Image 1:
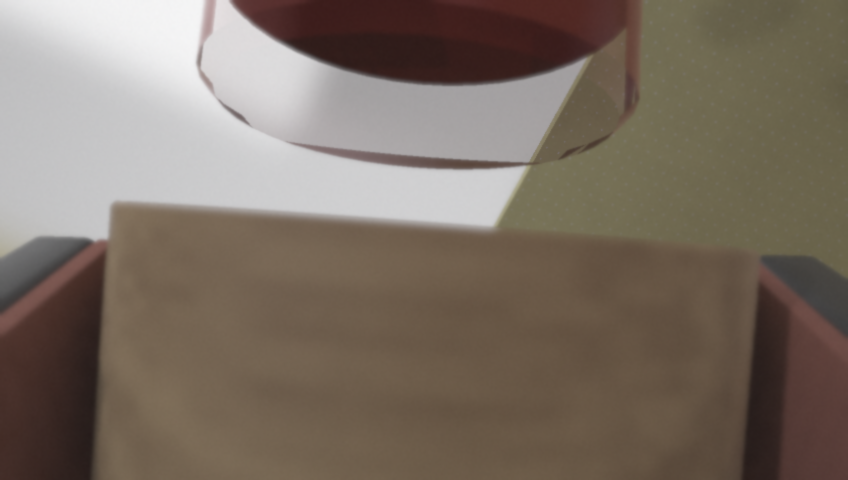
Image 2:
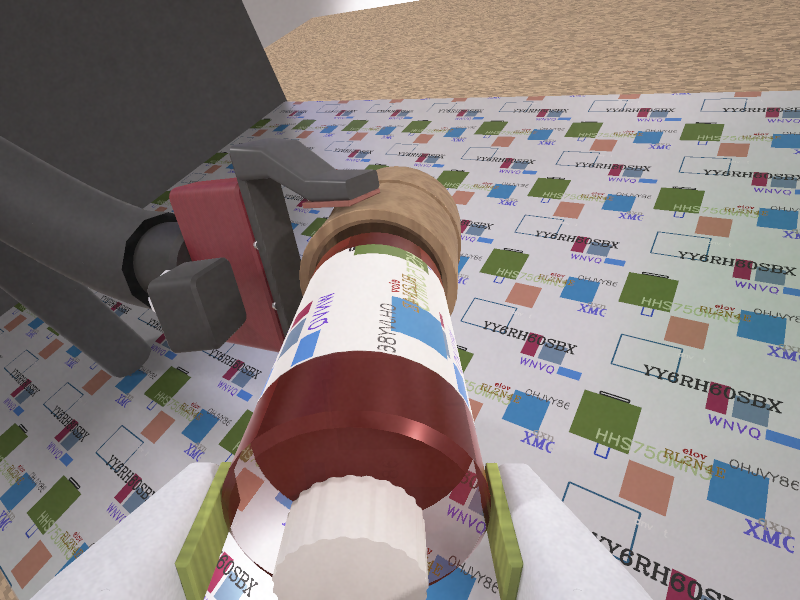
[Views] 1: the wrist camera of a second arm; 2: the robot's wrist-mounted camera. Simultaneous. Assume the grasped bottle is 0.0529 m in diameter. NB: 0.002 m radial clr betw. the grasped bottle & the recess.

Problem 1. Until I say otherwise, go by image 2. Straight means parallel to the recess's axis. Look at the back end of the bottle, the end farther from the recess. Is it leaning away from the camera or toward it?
Toward it

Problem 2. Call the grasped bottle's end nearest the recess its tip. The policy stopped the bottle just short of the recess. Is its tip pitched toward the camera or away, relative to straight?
Its tip is pitched away from the camera.

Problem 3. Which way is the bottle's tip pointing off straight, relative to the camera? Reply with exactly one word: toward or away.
away

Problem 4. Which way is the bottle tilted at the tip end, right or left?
Left

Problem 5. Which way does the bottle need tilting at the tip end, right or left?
Right

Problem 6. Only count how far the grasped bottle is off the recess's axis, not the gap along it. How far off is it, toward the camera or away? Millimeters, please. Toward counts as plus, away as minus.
+4.0 mm

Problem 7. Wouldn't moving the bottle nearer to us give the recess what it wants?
No

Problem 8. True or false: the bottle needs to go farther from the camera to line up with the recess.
True

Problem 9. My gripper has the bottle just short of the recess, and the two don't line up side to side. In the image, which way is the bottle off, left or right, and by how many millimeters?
Right, 1.0 mm

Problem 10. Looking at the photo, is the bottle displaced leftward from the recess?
No

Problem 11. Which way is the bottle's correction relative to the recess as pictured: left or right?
Left
